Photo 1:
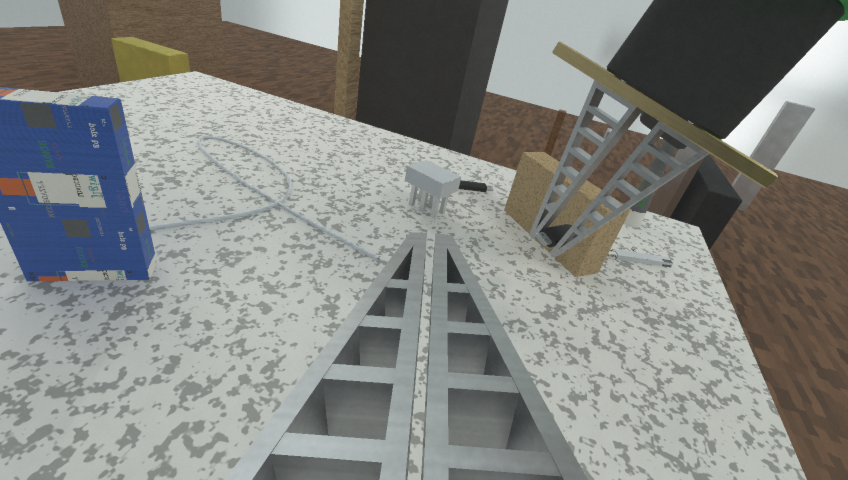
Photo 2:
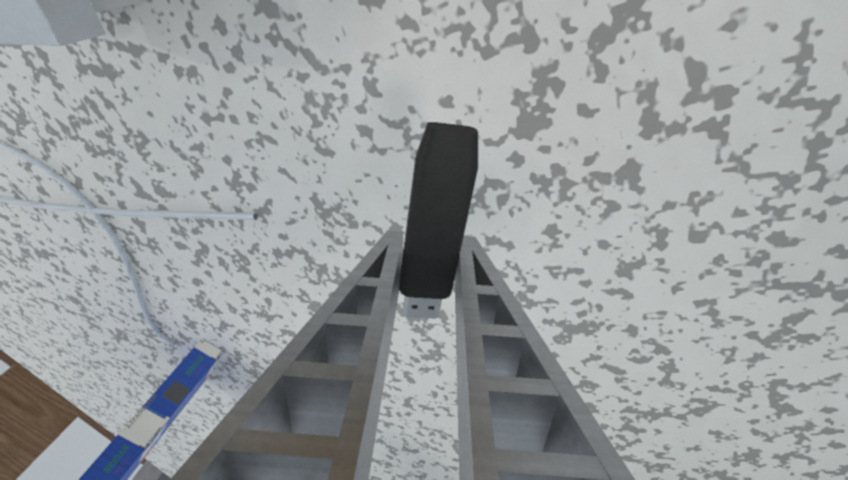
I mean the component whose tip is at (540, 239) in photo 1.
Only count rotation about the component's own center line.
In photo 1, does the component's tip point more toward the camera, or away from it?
Toward
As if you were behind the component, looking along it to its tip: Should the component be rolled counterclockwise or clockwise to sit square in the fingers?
Clockwise
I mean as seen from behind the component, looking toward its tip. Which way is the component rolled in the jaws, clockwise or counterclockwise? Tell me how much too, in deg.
Counterclockwise, 7.2°
